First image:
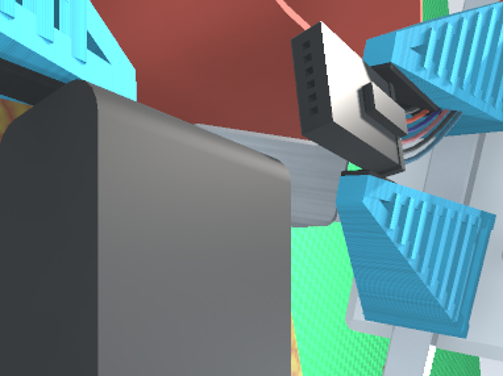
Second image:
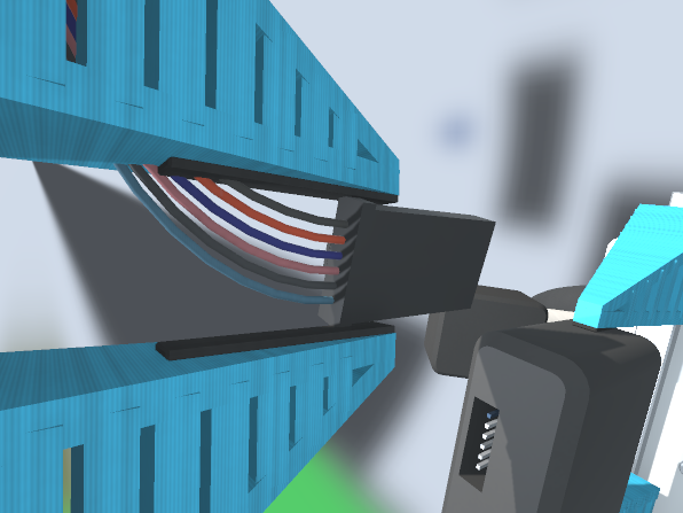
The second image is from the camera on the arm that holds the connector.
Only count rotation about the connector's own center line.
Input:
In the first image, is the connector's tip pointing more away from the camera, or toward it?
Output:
toward
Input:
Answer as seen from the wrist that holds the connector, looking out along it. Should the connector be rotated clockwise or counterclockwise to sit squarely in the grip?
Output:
counterclockwise
